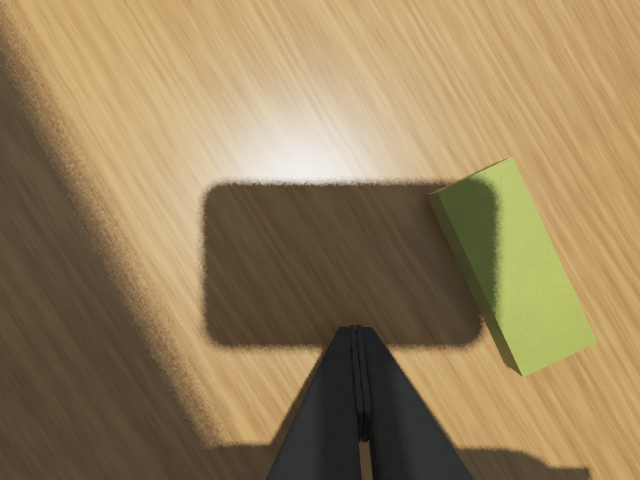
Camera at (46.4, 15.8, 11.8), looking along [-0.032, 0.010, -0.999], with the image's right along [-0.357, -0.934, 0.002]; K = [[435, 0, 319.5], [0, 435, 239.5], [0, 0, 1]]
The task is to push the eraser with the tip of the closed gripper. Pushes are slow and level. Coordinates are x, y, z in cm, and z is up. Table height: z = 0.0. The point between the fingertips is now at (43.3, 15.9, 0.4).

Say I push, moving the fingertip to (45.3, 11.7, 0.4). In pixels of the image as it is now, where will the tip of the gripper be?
(479, 209)

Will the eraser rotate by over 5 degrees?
Yes

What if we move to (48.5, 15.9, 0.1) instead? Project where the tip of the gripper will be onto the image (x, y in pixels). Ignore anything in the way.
(283, 152)

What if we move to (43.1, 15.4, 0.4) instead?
(375, 338)

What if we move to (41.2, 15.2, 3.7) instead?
(444, 473)

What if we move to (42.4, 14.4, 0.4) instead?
(420, 348)

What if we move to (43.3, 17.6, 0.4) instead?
(297, 360)
